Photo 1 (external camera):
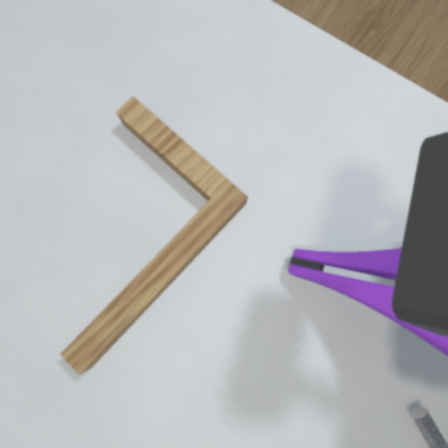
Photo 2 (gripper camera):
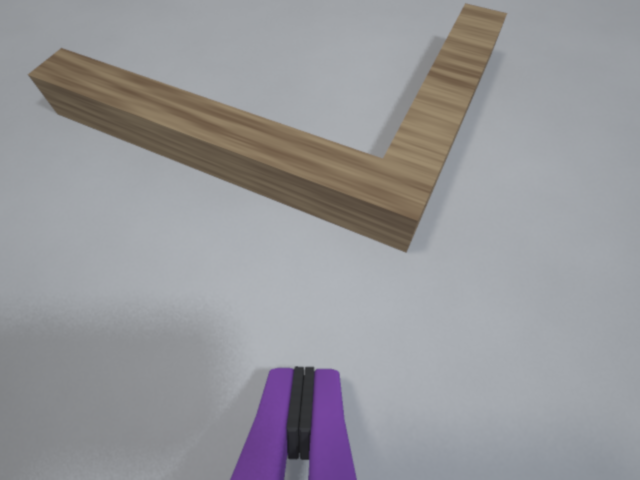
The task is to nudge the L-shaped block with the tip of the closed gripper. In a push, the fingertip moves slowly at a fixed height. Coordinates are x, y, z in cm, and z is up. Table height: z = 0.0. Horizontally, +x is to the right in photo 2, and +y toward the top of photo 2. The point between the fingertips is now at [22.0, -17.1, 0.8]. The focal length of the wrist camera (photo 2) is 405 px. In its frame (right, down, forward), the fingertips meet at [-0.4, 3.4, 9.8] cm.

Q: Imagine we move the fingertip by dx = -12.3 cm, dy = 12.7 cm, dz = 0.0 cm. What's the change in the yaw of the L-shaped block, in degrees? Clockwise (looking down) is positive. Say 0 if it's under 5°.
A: 0

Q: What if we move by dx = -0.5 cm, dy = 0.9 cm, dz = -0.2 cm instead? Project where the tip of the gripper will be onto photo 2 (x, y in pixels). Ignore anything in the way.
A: [285, 344]

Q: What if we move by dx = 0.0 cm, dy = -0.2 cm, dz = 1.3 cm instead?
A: [301, 379]
